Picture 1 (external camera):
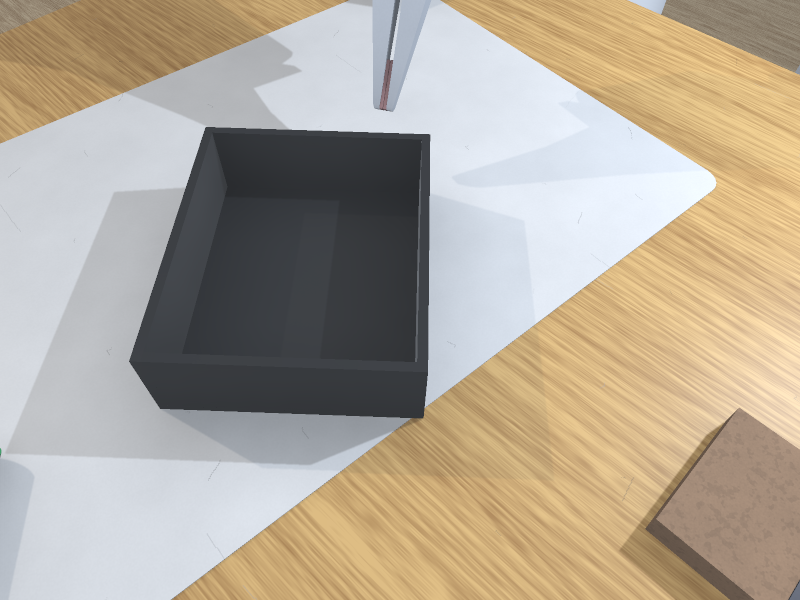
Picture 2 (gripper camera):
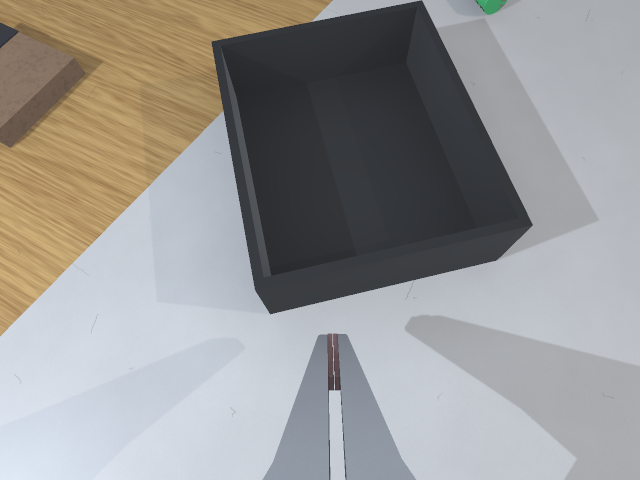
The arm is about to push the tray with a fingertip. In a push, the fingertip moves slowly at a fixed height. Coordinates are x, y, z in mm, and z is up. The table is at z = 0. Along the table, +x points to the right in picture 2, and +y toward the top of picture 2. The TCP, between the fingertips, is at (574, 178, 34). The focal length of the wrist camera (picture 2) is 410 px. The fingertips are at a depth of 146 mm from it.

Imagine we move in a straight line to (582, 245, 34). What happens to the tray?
It slides along with almost no turn.

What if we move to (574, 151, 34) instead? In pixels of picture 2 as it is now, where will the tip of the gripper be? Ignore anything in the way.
(333, 422)

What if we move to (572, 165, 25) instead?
(327, 380)

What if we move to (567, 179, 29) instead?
(314, 340)

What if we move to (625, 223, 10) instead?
(445, 247)

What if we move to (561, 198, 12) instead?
(301, 302)
